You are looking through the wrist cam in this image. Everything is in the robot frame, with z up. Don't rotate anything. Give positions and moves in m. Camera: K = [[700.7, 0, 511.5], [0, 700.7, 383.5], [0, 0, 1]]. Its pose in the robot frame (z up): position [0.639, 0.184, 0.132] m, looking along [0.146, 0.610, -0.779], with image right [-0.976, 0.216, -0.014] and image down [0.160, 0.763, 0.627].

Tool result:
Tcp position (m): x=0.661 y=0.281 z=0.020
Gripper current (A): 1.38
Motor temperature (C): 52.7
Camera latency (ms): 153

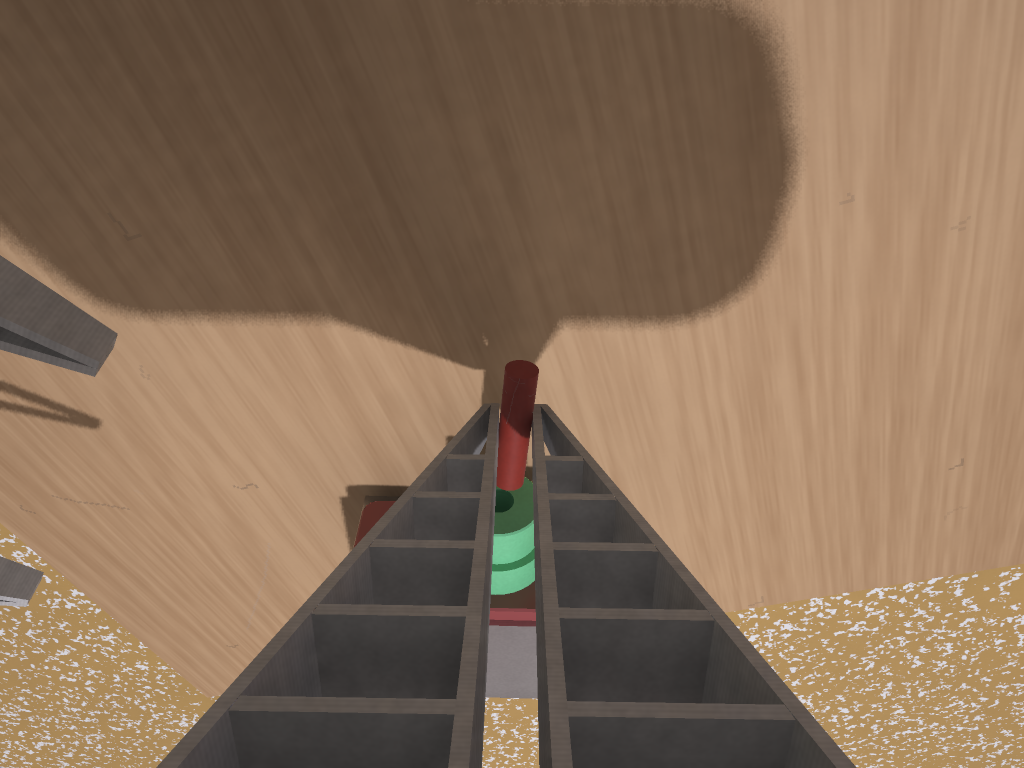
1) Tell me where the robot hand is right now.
x=0.661 y=0.281 z=0.020
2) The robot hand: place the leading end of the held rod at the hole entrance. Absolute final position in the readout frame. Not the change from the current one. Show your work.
Now at x=0.661 y=0.281 z=0.020
Move by x=0.004 y=0.009 z=-0.002
x: 0.661 + 0.004 = 0.665
y: 0.281 + 0.009 = 0.290
z: 0.020 - 0.002 = 0.018
Answer: x=0.665 y=0.290 z=0.018
